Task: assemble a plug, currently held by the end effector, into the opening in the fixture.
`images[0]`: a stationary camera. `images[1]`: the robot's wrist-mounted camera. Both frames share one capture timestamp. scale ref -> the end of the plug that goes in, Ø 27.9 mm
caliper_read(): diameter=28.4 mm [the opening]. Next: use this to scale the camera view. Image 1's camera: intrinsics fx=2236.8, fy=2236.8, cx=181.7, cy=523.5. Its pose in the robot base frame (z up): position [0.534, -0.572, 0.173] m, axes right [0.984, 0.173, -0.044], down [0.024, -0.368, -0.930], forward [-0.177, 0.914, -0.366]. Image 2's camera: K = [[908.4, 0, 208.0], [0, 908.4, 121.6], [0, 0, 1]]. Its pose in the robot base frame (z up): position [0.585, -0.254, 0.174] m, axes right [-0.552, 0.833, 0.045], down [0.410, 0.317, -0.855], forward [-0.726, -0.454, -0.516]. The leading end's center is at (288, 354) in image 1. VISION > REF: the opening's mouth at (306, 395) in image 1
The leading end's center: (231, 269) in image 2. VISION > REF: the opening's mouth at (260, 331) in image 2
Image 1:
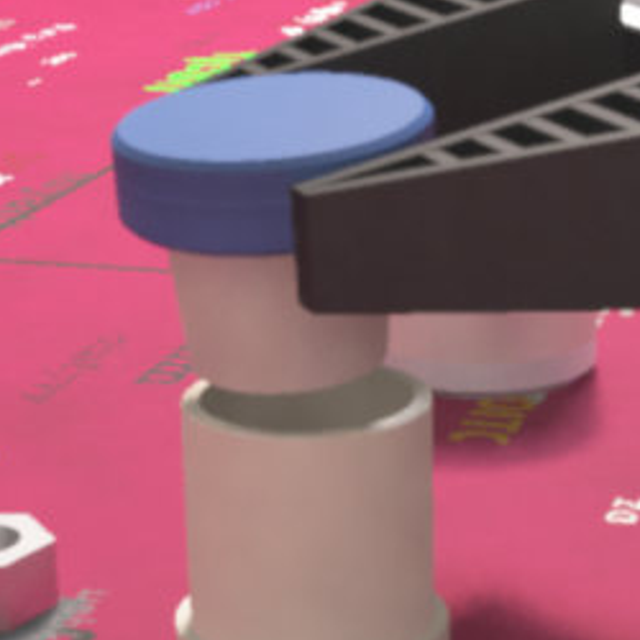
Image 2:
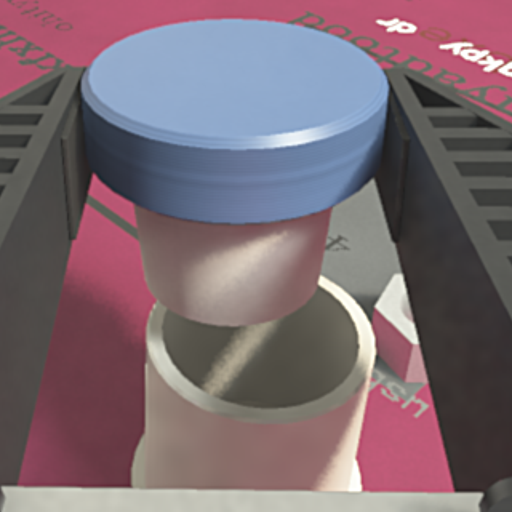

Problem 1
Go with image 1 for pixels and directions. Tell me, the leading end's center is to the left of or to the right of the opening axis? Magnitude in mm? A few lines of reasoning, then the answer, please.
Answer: Leading end at (288, 354), opening at (306, 395)
Gap along the axis ≈ 7.5 mm
Pushed straight in, it lands at (290, 410)
Its miss has a component of 16.4 px to the left
Scale that way ≈ 7.77 px/mm
Offset = 16.4 / 7.77 = 2.1 mm
Final answer: Left, 2.1 mm

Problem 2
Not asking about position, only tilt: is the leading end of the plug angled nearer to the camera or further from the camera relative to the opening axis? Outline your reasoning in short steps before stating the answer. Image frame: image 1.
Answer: Leading end at (288, 354)
30 mm back along its center line: (270, 123)
If it were straight, that would be at (282, 118)
The difference has a component of 3.7 px nearer to the camera
At about 1.66 px/mm, that's 3.7 / 1.66 = 2.2 mm
Its tail end leans asin(2.2 / 30) = 4° that way, so its leading end points further from the camera
Final answer: Further

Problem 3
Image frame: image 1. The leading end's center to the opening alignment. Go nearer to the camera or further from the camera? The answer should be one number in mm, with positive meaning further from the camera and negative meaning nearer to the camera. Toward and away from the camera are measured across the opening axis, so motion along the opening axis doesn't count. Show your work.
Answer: Image 1: leading end at (288, 354), opening at (306, 395)
Image 2: leading end at (231, 269), opening at (260, 331)
Let g be the gap along the axis, d the offset away from image 1's camera, and s the offset to the right in image 1
s ≈ -2.1 mm
In image 1 it looks 5.2 mm out along the axis: 0.95 g + 0.31 d = 5.2
In image 2 it looks -5.0 mm across the axis (right is positive): 0.95 d - 0.33 s = -5.0
Solving: g = 7.4 mm, d = -6.0 mm
Final answer: 6.0

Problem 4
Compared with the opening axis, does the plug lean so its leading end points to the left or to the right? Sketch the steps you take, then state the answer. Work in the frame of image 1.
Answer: Leading end at (288, 354)
30 mm back along its center line: (270, 123)
If it were straight, that would be at (282, 118)
The difference has a component of 11.8 px to the left
At about 8.27 px/mm, that's 11.8 / 8.27 = 1.4 mm
Its tail end leans asin(1.4 / 30) = 3° that way, so its leading end points to the right
Final answer: Right
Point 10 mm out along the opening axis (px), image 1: (304, 321)
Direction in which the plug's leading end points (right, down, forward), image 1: [0.09, 0.90, 0.43]
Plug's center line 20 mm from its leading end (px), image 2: (233, 146)
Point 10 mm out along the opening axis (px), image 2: (265, 277)
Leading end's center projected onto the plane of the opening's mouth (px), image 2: (229, 308)

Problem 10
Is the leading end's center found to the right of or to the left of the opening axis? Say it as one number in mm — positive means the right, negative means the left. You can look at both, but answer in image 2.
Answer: -4.9

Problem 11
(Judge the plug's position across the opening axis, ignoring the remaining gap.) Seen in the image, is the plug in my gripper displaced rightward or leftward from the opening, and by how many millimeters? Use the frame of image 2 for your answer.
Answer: Leftward, 4.9 mm
